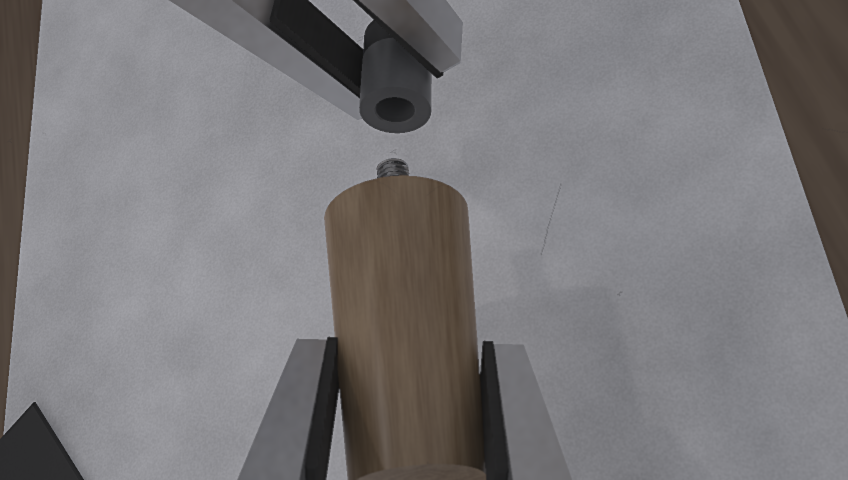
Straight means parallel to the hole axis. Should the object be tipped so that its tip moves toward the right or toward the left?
Its tip should move toward the right.

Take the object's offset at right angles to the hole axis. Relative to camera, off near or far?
Far

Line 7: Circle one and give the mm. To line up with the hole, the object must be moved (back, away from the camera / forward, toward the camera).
Forward, toward the camera, 8 mm

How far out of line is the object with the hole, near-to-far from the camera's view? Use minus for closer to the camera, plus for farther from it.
+8 mm
